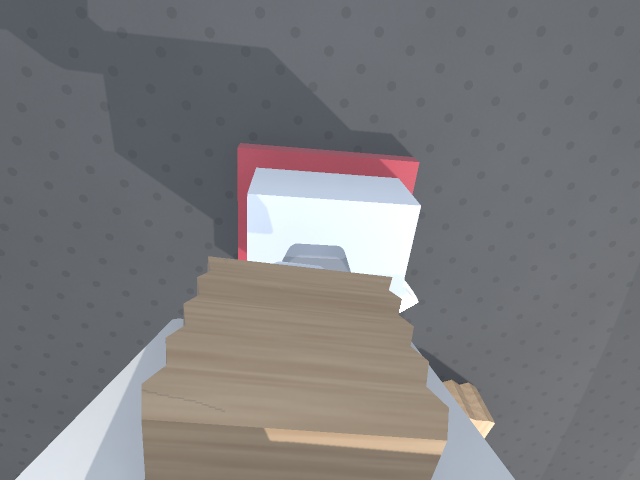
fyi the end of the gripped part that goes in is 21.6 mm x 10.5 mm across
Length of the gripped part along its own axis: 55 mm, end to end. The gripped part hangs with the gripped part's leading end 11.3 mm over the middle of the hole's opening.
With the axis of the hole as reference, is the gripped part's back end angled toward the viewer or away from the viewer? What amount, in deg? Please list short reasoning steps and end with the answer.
Tip at [297, 278]
50 mm back along its center line: [292, 446]
If it were straight, that would be at [299, 454]
The difference has a component of 8.7 px toward the viewer
At about 4.19 px/mm, that's 8.7 / 4.19 = 2.1 mm
Its back end leans asin(2.1 / 50) = 2° that way, so its tip points away from the viewer
Answer: 2° toward
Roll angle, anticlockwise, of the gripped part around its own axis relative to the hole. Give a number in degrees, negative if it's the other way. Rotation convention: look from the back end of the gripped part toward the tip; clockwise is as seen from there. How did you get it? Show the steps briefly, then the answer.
Across its tip, its midline runs from [262, 274] to [331, 282]
Matched to the hole, that would run from [262, 276] to [331, 280]
So it's rolled about 3° clockwise
Answer: -3
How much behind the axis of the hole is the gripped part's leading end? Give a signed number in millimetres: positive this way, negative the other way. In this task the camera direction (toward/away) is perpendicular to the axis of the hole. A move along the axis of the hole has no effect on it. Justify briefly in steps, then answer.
Tip at [297, 278], hole at [315, 262]
Gap along the axis ≈ 11.3 mm
Pushed straight in, it lands at [297, 258]
Its miss has a component of 5.1 px toward the viewer
Scale that way ≈ 2.87 px/mm
Offset = 5.1 / 2.87 = 1.8 mm
Answer: -1.8
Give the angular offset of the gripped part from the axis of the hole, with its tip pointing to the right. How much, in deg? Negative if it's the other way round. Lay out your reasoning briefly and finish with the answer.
Tip at [297, 278]
50 mm back along its center line: [292, 446]
If it were straight, that would be at [299, 454]
The difference has a component of 6.0 px to the left
At about 6.57 px/mm, that's 6.0 / 6.57 = 0.9 mm
Its back end leans asin(0.9 / 50) = 1° that way, so its tip points to the right
Answer: +1
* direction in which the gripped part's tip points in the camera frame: [-0.04, -0.41, 0.91]
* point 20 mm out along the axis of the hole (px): [319, 301]
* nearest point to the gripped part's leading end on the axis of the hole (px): [317, 282]
